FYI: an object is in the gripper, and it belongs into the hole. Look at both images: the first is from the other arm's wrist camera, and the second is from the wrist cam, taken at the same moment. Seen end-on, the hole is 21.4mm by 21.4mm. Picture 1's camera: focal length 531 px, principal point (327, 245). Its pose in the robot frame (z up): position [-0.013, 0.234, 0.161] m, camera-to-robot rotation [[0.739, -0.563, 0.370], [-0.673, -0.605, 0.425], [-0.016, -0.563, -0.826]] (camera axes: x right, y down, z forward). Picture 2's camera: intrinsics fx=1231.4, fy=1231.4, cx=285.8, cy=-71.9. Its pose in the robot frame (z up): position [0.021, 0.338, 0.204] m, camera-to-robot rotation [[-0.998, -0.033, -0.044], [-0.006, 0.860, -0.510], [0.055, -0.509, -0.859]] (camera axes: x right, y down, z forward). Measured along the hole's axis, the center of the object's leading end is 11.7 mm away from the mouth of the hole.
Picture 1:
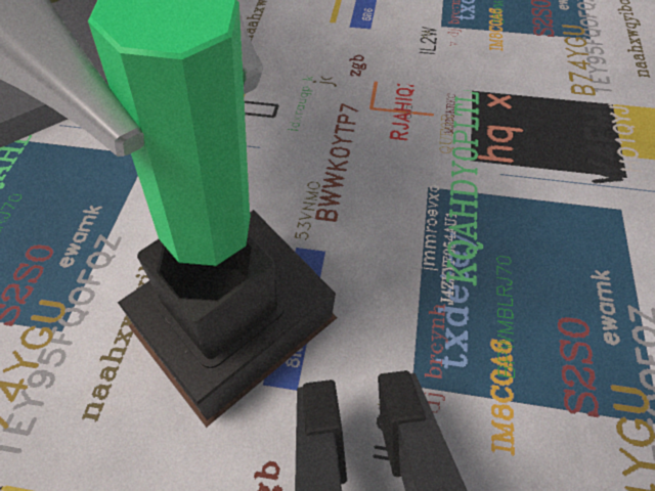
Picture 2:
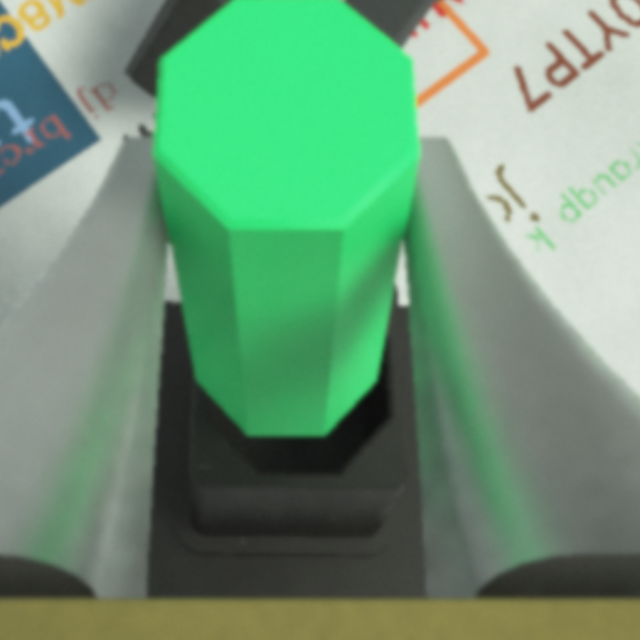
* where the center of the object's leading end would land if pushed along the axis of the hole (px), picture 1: (212, 253)
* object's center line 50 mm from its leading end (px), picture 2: (286, 139)
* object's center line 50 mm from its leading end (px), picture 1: (172, 43)
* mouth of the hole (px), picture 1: (205, 258)
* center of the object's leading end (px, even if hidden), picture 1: (205, 228)
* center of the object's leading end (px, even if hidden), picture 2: (286, 344)

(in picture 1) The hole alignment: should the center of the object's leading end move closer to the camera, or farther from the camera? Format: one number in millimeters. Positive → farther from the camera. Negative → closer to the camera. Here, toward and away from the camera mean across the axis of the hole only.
-1.0

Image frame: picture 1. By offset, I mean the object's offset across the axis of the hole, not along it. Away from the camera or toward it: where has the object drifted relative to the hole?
Away from it

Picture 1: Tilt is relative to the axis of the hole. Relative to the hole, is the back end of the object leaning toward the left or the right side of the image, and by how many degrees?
Toward the right side, 3 degrees

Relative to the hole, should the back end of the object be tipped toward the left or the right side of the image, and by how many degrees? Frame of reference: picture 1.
Toward the left side, 3 degrees

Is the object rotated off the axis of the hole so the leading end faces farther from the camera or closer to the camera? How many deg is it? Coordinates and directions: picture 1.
closer, 1°

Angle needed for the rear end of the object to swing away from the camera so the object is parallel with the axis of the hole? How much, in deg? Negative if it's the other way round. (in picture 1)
-1
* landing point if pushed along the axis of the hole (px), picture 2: (280, 377)
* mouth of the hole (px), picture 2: (298, 375)
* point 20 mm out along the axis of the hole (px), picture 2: (310, 317)
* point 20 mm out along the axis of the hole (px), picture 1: (192, 214)
